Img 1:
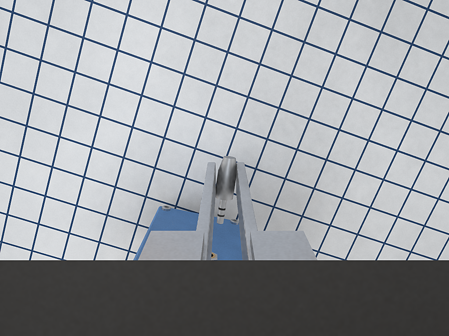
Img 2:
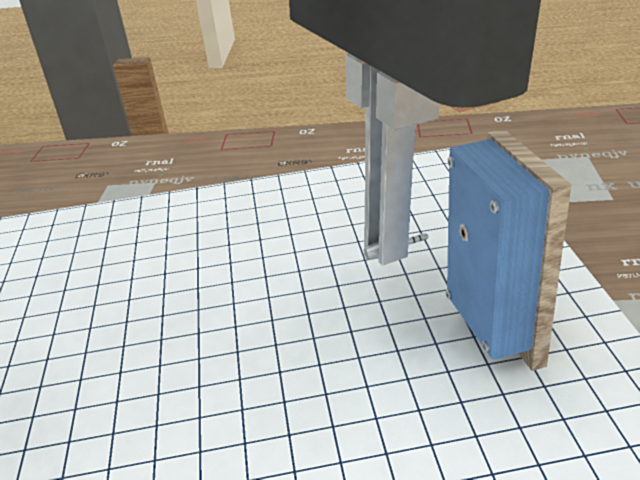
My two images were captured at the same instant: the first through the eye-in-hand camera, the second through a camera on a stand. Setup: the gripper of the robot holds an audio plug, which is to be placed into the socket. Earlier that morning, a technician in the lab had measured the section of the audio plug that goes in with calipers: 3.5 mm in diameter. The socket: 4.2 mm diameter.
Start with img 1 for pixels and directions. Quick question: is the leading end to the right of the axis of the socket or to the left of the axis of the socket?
Right
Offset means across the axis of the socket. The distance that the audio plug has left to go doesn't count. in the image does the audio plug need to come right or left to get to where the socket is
left
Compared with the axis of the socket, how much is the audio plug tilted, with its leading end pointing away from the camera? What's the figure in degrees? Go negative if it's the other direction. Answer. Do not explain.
0.5
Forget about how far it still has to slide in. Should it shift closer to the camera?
No
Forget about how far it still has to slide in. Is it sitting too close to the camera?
Yes
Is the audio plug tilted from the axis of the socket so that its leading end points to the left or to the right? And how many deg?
Right, 4.3°
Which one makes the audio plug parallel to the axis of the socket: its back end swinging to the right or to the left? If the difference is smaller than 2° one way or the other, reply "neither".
Right
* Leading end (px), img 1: (219, 223)
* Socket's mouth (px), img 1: (209, 254)
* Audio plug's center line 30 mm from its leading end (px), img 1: (228, 165)
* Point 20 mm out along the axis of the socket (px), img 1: (217, 219)
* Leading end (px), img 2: (427, 235)
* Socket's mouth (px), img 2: (463, 232)
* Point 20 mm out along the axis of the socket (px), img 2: (427, 241)
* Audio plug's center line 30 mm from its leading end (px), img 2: (373, 251)
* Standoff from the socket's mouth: 19.4 mm
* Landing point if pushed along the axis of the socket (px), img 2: (462, 227)
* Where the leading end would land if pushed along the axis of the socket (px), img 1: (211, 257)
